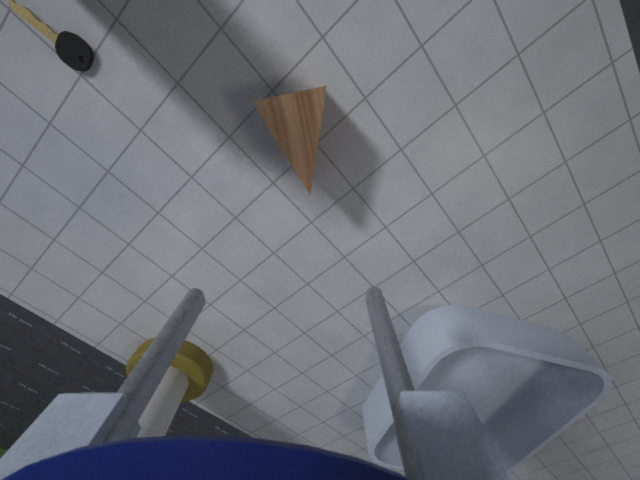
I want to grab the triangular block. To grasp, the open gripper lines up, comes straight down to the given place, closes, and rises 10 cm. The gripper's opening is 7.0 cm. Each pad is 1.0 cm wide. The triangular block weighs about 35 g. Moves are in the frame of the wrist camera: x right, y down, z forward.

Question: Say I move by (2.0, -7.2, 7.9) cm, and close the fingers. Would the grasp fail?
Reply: No.

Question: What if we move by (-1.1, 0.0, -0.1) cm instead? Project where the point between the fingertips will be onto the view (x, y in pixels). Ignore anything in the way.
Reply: (260, 296)

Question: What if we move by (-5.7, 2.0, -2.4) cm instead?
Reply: (109, 369)

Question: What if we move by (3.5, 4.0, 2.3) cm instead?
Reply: (358, 362)

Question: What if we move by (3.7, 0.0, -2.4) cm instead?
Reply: (383, 311)
